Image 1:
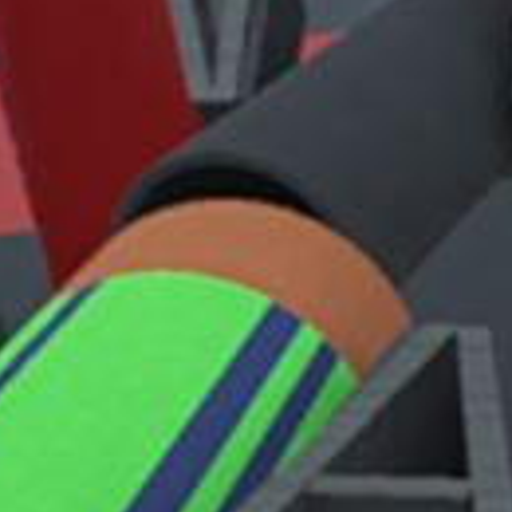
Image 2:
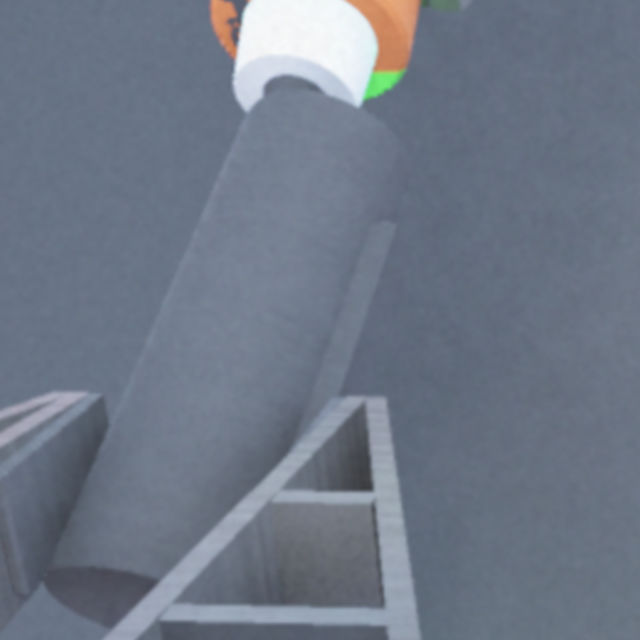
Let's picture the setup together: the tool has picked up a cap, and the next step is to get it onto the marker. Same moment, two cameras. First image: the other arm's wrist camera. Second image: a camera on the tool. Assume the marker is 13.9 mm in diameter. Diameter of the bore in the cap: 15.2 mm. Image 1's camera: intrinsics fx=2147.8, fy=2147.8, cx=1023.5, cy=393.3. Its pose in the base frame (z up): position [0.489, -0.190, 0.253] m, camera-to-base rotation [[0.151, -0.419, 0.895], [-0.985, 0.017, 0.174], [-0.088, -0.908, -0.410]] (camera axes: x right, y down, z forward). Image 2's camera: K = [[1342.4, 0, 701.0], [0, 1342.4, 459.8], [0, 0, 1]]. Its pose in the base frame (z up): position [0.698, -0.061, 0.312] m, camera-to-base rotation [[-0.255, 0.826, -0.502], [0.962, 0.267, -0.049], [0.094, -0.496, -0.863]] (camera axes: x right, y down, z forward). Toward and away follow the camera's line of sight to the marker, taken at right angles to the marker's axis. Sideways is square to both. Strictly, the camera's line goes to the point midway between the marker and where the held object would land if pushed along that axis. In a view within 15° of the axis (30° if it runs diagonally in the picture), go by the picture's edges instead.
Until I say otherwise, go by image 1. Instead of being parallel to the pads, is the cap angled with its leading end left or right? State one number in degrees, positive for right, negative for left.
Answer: -7
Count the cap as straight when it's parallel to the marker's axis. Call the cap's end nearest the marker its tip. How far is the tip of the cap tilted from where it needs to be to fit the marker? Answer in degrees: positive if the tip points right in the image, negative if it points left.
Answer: -7°
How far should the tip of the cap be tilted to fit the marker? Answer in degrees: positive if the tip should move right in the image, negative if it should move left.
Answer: +7°
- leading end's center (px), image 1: (234, 272)
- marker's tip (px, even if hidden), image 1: (303, 279)
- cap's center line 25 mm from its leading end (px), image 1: (360, 162)
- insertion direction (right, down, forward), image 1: [0.08, 0.39, -0.92]
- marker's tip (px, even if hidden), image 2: (286, 141)
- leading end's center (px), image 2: (330, 149)
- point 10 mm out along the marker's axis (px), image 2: (267, 217)
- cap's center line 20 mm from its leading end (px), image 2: (268, 307)
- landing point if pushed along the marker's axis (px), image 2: (332, 141)
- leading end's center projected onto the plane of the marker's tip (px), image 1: (230, 278)
